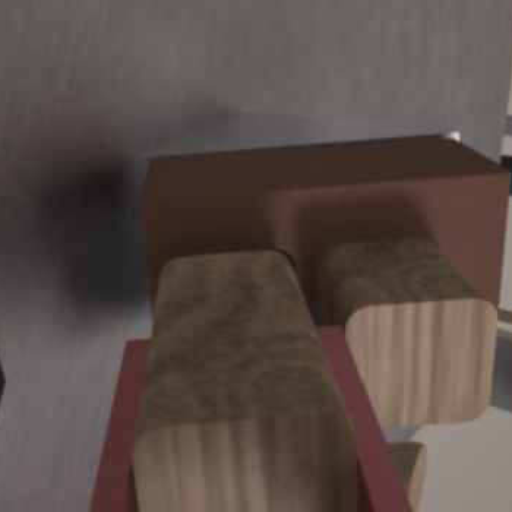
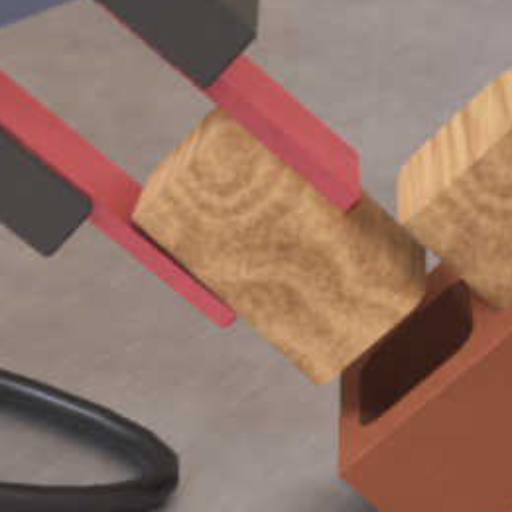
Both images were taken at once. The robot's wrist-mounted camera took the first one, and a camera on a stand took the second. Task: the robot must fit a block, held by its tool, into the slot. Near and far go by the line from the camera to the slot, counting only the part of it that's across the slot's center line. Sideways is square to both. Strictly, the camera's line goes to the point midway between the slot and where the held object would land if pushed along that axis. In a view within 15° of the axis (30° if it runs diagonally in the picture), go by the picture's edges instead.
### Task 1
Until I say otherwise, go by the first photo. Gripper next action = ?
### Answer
Swing the block's back end 3.0° farther from the camera, pivoting on its leading end. Move the block 1.9 mm right and 4.7 mm farther from the camera. Then slide it straight in.
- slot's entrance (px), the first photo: (236,306)
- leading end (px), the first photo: (229,313)
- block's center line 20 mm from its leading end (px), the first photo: (234,369)
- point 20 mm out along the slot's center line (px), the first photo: (242,360)
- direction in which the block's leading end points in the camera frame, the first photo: [-0.01, -0.24, 0.97]
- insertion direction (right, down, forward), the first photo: [0.00, -0.30, 0.96]
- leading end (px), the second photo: (371,316)
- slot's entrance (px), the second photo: (414,351)
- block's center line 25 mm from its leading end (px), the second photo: (281,234)
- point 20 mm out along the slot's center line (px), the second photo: (341,288)
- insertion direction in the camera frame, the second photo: [0.78, 0.59, 0.21]
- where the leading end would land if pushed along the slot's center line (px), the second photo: (406,347)
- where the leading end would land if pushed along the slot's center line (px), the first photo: (227,290)
